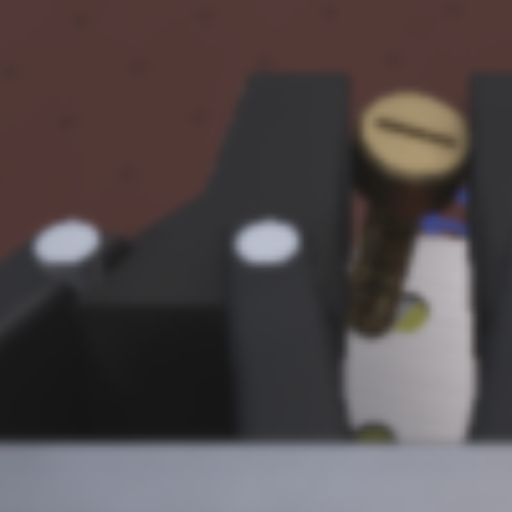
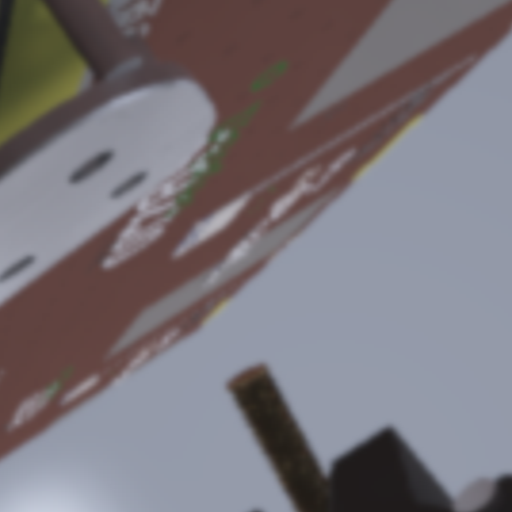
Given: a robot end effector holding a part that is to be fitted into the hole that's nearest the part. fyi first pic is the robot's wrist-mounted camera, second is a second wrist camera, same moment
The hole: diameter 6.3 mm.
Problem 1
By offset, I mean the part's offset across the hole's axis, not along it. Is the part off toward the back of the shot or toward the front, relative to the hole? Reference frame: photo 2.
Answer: Toward the back
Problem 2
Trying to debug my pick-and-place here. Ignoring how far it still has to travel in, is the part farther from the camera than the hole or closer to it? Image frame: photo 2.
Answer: Farther
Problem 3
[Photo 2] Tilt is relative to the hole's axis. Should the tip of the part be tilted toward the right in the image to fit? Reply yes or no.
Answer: no
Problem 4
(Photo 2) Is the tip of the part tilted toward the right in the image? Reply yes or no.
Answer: yes
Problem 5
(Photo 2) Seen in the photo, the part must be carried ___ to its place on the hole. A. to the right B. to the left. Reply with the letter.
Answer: B
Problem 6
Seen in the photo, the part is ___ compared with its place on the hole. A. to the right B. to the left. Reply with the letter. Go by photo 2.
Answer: A
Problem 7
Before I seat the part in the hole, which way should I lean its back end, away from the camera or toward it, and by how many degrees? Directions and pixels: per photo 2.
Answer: Toward the camera, by 12 degrees.
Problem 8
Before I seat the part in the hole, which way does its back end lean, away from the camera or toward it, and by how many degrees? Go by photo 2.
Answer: Away from the camera, by 12 degrees.
